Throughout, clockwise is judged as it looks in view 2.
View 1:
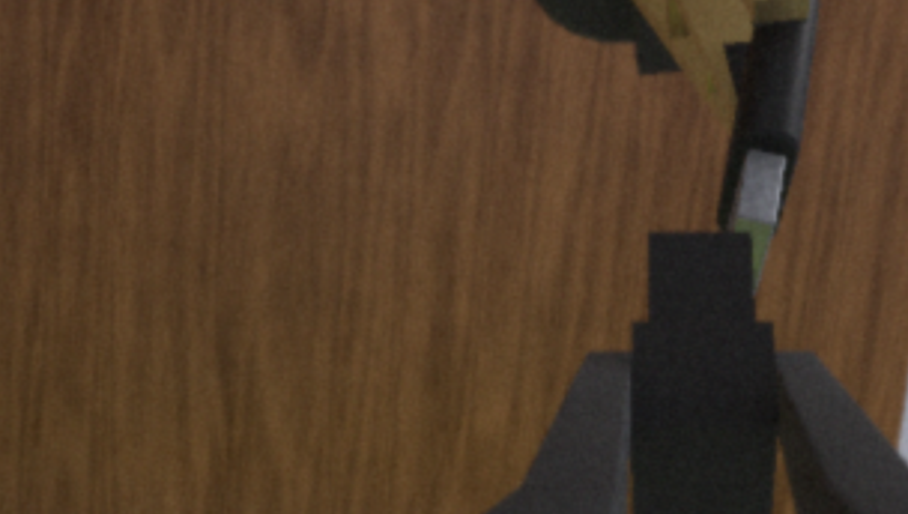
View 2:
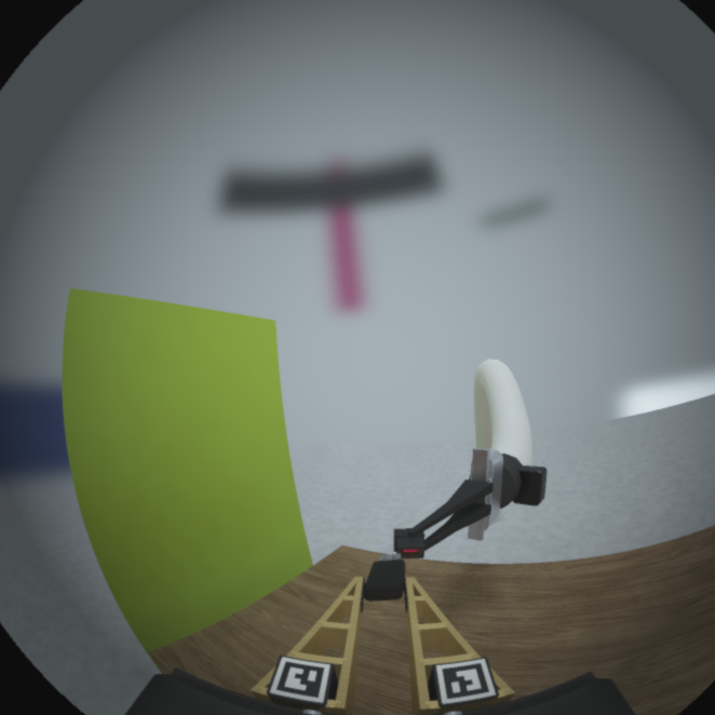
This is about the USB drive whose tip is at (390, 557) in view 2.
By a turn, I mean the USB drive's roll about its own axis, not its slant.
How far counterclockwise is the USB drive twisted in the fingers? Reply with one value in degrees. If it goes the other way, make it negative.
9
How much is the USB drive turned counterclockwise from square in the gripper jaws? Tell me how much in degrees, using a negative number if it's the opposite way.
9
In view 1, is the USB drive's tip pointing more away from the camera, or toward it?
toward
